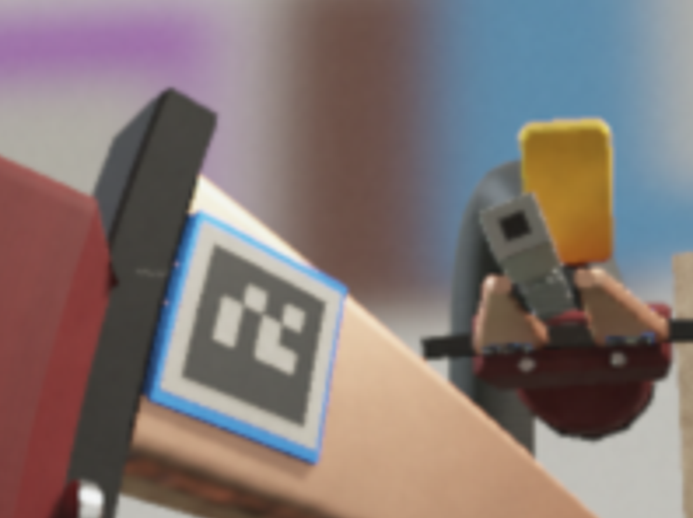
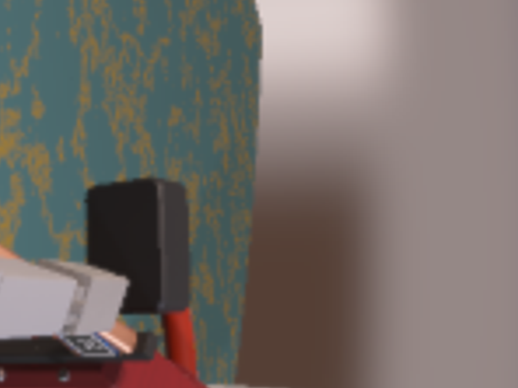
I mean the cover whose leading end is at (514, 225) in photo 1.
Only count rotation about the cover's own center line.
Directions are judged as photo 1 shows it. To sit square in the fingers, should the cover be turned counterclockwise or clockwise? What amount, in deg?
clockwise, 17.8°
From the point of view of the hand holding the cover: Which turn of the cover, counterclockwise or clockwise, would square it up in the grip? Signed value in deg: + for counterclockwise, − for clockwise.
17.8
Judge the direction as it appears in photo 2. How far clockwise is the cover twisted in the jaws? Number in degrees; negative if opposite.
17.8
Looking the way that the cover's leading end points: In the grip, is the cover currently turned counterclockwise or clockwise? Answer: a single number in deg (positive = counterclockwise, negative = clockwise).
-17.8
